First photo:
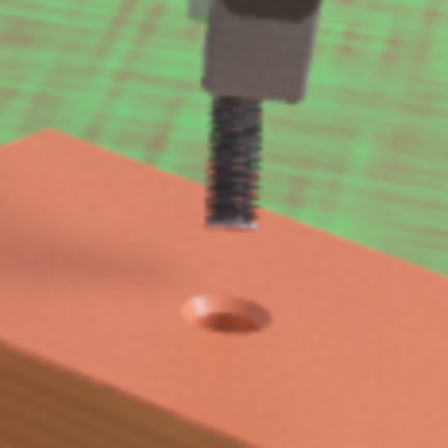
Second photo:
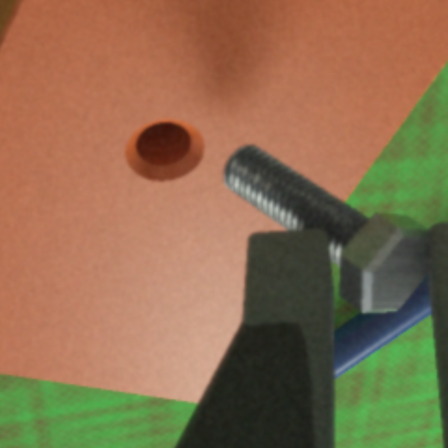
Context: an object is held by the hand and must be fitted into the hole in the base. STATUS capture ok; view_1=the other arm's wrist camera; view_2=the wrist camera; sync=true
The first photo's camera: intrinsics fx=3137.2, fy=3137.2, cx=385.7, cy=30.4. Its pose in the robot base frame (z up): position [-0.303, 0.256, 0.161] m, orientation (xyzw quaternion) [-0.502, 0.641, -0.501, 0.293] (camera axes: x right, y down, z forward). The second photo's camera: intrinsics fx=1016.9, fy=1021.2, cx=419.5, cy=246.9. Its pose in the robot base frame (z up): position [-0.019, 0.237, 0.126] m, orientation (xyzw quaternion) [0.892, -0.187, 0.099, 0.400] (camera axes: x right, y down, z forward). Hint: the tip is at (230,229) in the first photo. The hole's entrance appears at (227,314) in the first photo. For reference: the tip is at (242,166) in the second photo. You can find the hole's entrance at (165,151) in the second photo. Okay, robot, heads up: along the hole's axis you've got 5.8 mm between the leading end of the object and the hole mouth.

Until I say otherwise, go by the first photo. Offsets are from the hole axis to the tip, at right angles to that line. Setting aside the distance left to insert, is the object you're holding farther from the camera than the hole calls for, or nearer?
Farther

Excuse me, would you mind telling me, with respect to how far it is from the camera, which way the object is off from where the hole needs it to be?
Too far from the camera

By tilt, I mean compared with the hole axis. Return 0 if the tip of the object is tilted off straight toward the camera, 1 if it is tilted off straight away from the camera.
0

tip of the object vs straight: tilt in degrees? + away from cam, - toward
-27°

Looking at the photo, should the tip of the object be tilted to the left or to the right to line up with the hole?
To the left.

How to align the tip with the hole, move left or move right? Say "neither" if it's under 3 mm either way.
neither

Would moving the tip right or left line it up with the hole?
Right
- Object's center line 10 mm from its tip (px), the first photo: (235,129)
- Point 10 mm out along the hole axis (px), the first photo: (238,220)
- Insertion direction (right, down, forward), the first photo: [-0.13, 0.94, 0.33]
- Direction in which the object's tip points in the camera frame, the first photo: [-0.04, 0.99, -0.14]
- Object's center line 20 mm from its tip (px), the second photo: (366,250)
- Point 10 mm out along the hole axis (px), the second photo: (180,208)
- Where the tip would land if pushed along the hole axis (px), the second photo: (232,135)
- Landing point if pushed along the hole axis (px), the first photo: (224,281)
